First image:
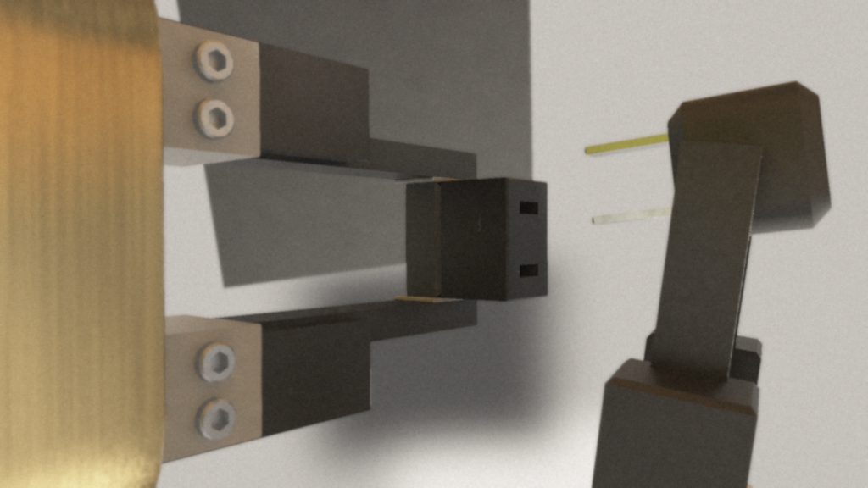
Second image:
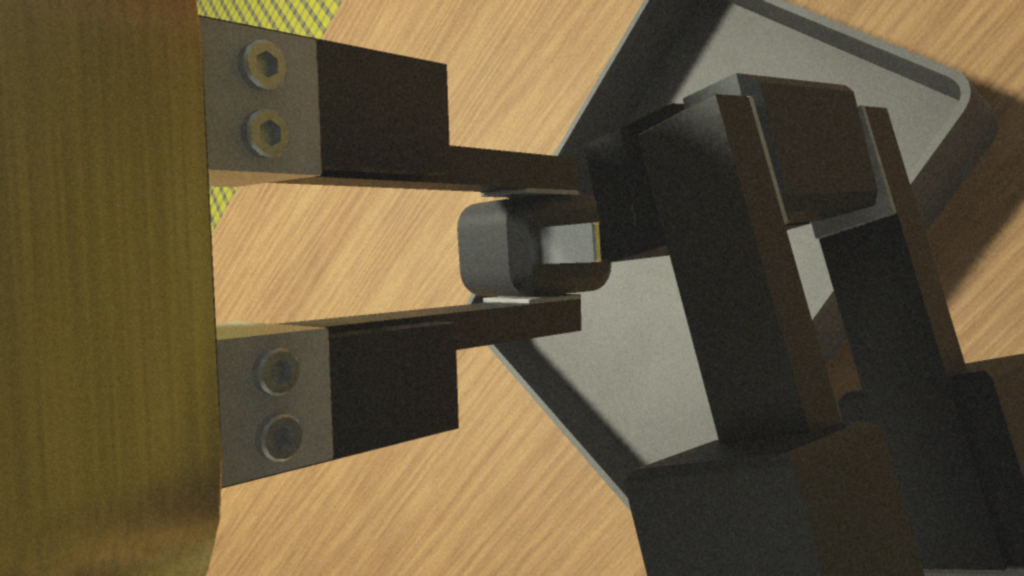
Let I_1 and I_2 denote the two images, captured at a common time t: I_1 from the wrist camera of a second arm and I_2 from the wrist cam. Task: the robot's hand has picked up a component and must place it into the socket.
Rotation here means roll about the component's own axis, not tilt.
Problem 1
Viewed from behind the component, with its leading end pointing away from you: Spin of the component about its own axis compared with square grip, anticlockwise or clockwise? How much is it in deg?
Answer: clockwise, 2°
